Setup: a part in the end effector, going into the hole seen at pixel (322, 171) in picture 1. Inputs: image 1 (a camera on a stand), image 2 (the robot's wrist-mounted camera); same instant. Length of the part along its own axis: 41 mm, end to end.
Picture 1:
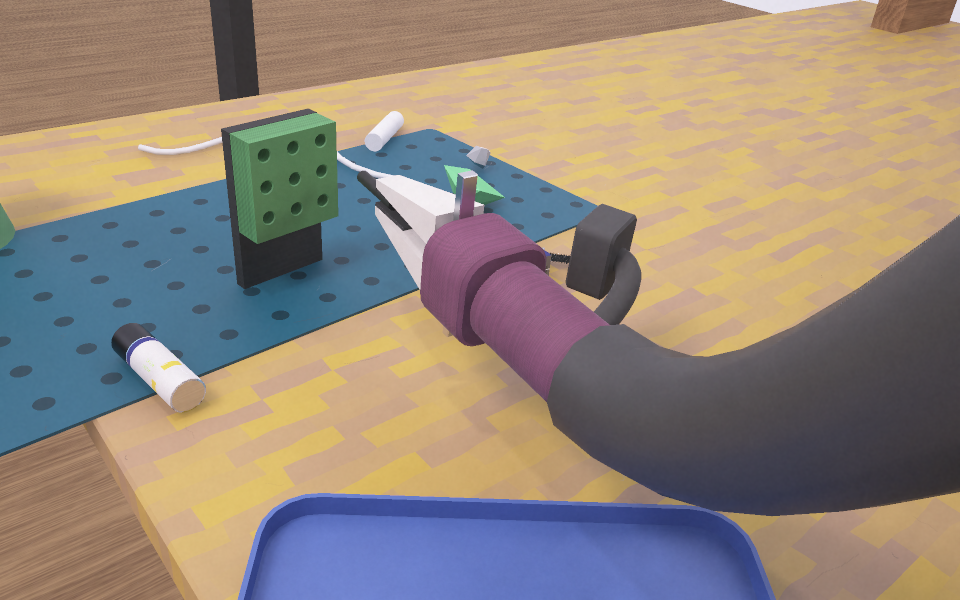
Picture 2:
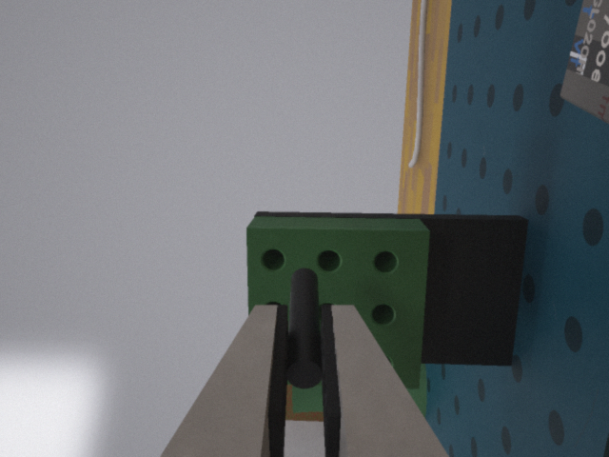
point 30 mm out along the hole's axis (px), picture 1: (350,186)
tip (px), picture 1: (362,176)
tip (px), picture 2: (304,279)
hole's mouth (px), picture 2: (329,261)
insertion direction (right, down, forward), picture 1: [-0.72, -0.41, 0.56]
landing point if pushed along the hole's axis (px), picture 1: (328,158)
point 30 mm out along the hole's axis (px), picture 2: (329,289)
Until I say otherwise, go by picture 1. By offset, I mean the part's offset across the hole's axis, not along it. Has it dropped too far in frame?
No
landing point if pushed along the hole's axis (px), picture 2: (309,247)
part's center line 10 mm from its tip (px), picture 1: (370,182)
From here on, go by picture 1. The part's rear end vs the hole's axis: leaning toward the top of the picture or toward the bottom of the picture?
down
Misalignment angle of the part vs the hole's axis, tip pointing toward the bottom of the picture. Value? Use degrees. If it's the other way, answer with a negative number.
-9
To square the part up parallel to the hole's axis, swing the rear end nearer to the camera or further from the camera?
further
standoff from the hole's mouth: 35.6 mm
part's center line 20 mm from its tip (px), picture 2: (304,319)
